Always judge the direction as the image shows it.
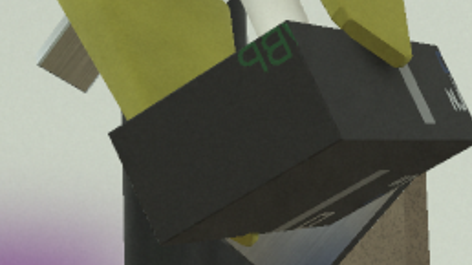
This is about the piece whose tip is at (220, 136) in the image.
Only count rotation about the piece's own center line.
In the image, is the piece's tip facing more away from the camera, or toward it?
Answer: toward
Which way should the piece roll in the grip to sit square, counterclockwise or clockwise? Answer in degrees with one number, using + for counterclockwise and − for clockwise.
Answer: 19.3
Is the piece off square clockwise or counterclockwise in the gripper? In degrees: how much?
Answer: clockwise, 19.3°
